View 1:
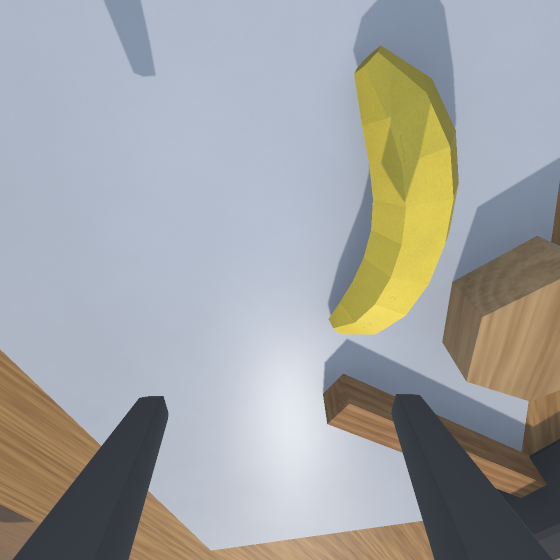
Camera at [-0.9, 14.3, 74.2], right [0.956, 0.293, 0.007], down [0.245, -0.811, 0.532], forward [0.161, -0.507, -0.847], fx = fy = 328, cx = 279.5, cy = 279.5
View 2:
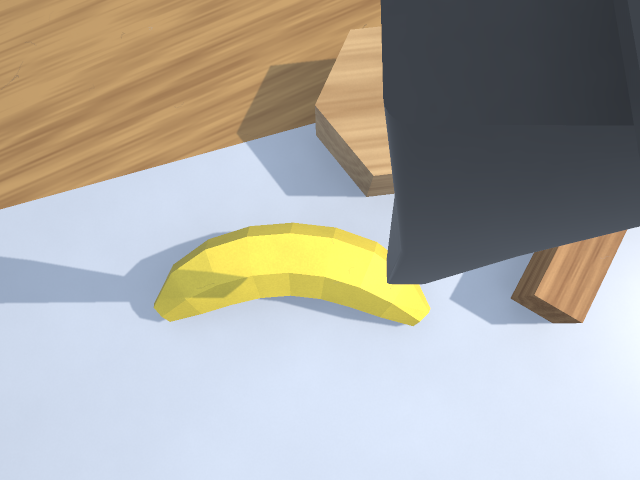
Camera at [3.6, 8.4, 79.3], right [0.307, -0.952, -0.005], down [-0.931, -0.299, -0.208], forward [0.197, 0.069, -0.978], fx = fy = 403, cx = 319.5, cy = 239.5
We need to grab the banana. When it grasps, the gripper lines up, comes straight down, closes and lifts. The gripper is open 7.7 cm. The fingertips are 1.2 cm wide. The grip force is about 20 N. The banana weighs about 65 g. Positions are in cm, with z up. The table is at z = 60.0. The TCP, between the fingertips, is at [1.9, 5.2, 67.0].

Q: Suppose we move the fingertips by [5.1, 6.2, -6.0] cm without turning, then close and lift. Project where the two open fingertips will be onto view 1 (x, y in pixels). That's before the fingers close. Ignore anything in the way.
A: [346, 216] and [527, 215]

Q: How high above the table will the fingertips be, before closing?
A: 1.0 cm

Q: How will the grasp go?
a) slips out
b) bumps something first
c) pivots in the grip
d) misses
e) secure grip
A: e

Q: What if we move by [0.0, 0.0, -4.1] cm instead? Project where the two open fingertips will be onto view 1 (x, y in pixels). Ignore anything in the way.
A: [192, 325] and [365, 324]

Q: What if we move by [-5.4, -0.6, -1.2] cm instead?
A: [18, 360] and [238, 358]
